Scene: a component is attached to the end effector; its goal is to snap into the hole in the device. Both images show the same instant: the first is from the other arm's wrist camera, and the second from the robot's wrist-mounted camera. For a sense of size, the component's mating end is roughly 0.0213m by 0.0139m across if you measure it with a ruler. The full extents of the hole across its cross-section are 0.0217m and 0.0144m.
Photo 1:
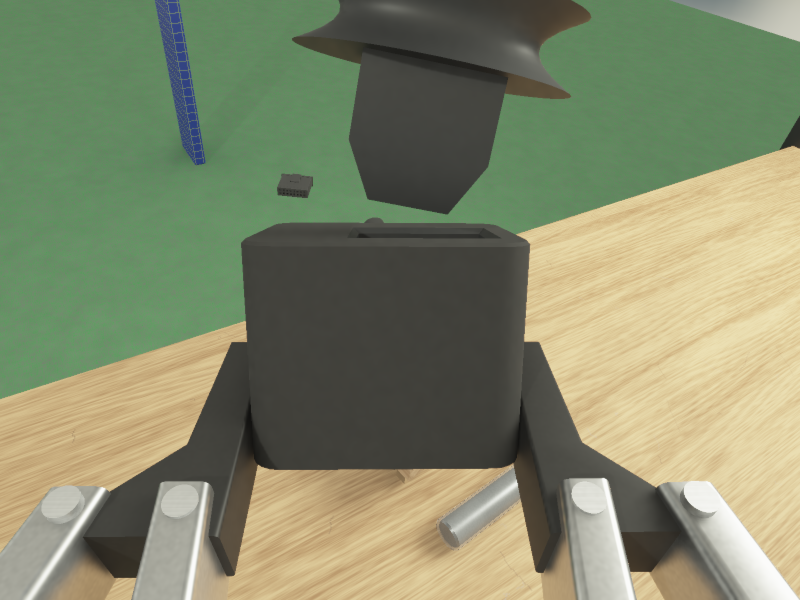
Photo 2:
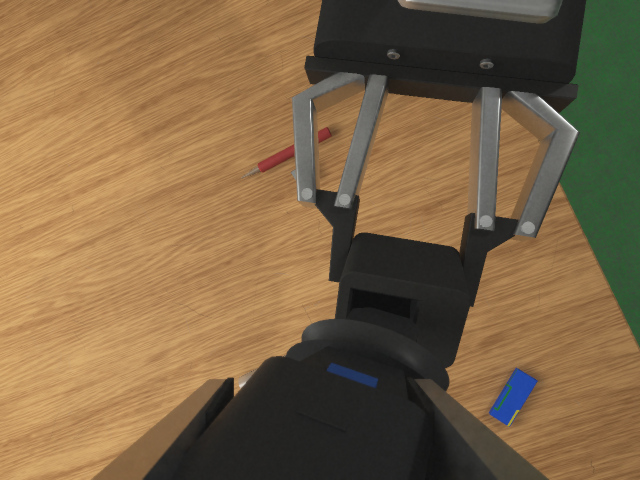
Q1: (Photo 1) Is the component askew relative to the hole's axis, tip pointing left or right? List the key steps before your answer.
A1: Tip at [407, 204]
20 mm back along its center line: [431, 77]
If it were straight, that would be at [408, 75]
The difference has a component of 23.1 px right
At about 6.39 px/mm, that's 23.1 / 6.39 = 3.6 mm
Its rear end leans asin(3.6 / 20) = 10° that way, so its tip points left
=> left
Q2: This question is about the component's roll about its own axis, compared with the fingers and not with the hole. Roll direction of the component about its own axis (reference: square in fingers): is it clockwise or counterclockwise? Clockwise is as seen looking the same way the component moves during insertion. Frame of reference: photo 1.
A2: clockwise
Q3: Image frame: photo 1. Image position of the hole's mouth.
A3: [421, 232]
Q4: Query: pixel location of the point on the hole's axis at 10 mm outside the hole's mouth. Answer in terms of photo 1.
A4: [422, 170]
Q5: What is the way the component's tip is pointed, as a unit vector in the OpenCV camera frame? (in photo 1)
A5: [-0.19, 0.95, 0.25]
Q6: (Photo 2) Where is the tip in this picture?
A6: [387, 323]
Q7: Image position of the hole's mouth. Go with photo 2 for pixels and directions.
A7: [381, 314]
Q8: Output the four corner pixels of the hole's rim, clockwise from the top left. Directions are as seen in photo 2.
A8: [352, 290], [417, 302], [409, 337], [347, 325]
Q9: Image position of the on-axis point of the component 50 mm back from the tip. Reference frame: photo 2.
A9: [338, 431]
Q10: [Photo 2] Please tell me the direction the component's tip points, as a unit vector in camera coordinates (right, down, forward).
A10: [0.37, -0.32, 0.87]
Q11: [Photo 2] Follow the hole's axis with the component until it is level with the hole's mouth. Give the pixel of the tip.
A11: [388, 316]
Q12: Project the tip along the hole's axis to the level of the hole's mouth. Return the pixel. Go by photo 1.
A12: [406, 232]
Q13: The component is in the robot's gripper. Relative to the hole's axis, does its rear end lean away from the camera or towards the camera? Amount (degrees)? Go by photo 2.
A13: towards, 3 degrees
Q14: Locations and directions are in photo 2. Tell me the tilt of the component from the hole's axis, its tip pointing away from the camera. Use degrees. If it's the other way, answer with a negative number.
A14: +3
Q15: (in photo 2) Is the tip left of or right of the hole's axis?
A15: right
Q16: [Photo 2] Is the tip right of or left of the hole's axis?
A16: right
